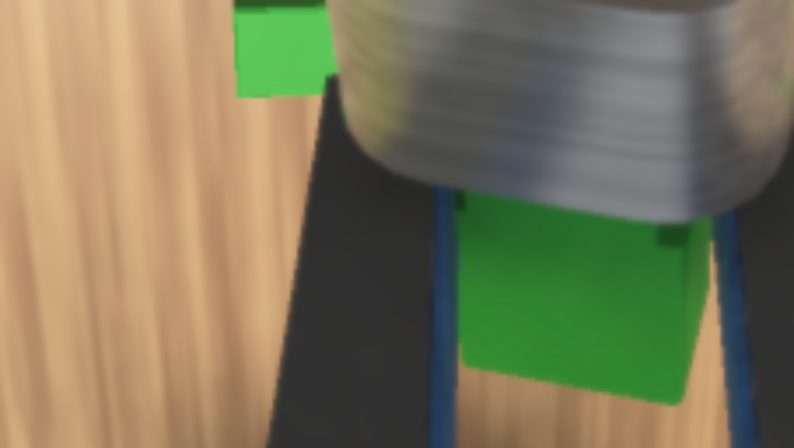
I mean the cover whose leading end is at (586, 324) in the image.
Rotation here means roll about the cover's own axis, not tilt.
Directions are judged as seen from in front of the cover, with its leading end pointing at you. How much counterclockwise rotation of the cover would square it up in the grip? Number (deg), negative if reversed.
-15
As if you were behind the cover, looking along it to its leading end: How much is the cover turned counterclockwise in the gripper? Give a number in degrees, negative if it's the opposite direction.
-15
